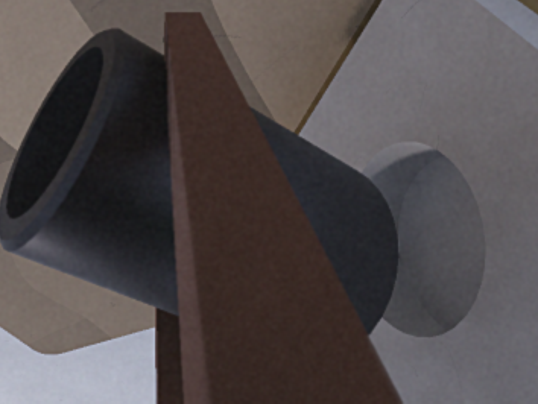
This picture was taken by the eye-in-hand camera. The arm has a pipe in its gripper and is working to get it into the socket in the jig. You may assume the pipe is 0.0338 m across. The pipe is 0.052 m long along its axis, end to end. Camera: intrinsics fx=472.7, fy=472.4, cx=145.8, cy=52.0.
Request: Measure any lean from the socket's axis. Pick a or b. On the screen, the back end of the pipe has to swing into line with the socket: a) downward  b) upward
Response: a
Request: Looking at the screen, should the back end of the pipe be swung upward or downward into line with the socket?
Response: downward
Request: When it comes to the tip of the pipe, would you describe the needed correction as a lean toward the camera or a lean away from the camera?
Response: Toward
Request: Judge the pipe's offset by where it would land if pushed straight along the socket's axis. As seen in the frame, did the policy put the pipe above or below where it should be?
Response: Below
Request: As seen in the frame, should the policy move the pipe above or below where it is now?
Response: Above
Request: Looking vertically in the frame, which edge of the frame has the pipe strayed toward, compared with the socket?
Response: The bottom edge
